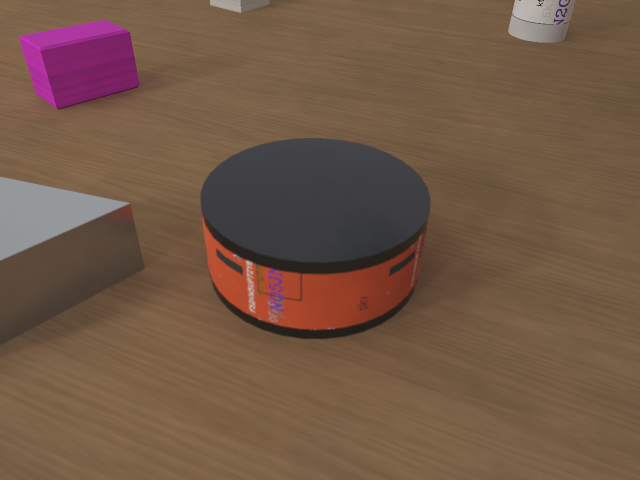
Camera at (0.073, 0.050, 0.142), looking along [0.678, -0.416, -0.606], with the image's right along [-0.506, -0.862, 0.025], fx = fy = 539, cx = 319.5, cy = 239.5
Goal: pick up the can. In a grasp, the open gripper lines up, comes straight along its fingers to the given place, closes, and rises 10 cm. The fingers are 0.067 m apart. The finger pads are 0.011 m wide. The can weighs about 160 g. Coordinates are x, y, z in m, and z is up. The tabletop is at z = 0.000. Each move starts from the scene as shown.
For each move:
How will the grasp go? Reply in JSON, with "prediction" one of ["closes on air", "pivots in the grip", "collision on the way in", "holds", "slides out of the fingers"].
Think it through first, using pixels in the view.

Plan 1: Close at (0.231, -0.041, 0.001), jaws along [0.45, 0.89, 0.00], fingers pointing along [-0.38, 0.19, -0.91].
Open fingertips: (228, 245) and (385, 241)
Their height above the table: 0.001 m
Way in: a finger hits the can at (386, 153).
Answer: {"prediction": "collision on the way in"}

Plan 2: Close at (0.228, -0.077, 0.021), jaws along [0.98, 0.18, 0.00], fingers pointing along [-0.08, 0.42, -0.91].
Open fingertips: (332, 155) and (446, 220)
Their height above the table: 0.021 m
Way in: clear.
The fingers overlap it by 0.013 m from their tips.
They meet a corner or a slope.
That's too steep for friction to hold.
Answer: {"prediction": "slides out of the fingers"}
